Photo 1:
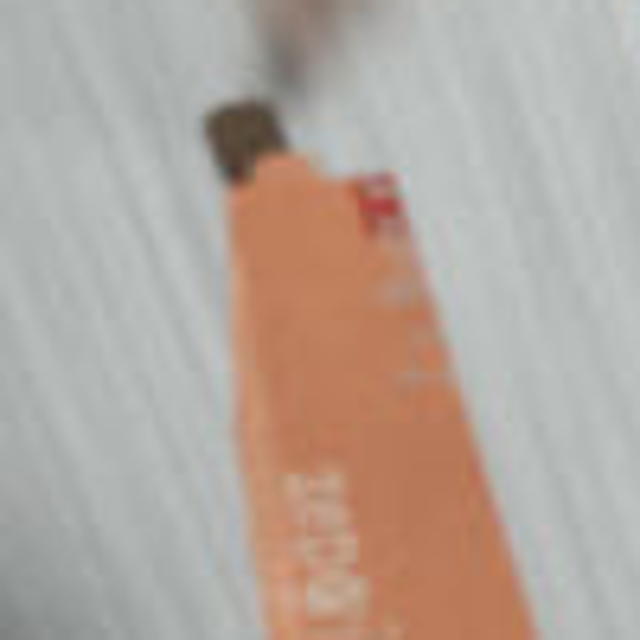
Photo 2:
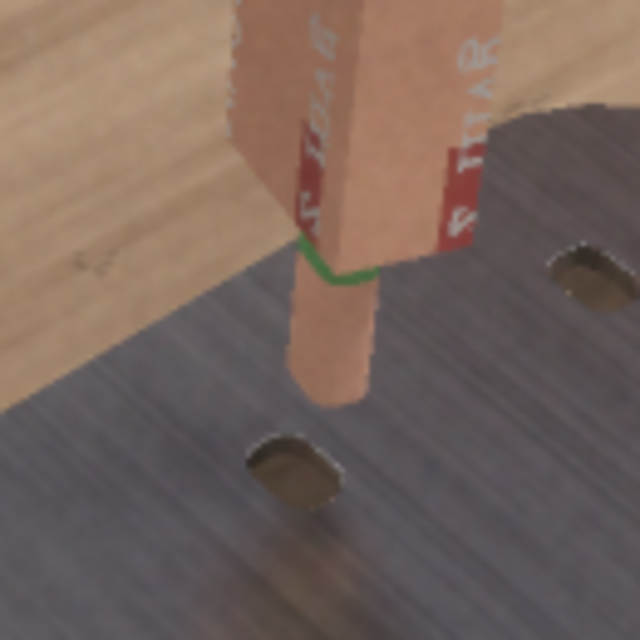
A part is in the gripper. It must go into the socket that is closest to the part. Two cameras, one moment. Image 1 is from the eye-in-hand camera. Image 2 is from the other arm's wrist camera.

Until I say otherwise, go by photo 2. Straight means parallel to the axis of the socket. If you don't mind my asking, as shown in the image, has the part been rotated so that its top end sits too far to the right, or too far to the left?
Its top end sits 2° too far to the right.
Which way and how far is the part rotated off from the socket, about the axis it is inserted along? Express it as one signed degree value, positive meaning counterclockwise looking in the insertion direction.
-16°
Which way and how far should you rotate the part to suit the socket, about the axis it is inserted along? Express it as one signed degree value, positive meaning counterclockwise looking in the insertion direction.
+16°
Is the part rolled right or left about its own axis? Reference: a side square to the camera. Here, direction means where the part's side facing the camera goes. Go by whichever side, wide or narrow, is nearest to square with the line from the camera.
Right
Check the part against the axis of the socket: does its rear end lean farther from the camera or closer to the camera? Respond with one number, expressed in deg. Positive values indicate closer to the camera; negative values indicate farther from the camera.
-9
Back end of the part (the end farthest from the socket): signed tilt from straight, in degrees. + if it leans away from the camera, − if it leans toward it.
9°
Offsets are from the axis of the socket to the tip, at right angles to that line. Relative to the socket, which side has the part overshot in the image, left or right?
Right
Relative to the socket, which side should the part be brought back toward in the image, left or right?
Left
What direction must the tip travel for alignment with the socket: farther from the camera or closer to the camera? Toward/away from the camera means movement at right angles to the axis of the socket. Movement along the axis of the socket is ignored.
Closer
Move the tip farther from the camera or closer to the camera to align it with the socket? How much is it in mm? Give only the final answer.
Closer, 2 mm
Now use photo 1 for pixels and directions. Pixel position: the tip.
[287, 195]
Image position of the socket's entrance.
[248, 146]
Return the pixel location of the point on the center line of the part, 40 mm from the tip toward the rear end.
[367, 547]
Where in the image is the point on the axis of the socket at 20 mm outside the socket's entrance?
[242, 331]
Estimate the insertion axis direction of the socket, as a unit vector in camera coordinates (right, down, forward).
[-0.06, -0.39, 0.92]
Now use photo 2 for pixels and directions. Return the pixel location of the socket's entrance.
[294, 470]
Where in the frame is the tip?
[326, 379]
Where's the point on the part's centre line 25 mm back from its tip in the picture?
[359, 59]
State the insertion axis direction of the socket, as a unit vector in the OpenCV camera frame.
[-0.04, 0.67, 0.74]
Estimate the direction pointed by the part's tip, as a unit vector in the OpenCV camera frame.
[-0.09, 0.77, 0.63]
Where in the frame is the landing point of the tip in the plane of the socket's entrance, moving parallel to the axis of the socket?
[322, 450]
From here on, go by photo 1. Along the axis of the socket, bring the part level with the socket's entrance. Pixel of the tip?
[287, 133]
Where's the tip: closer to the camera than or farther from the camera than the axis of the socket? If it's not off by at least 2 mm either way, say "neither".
neither
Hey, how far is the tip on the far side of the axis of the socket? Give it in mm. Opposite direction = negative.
-1
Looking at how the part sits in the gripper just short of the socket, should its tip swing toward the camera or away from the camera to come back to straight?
Its tip should swing 8° toward the camera.
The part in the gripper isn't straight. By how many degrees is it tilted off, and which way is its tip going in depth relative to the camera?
8°, tip away from the camera
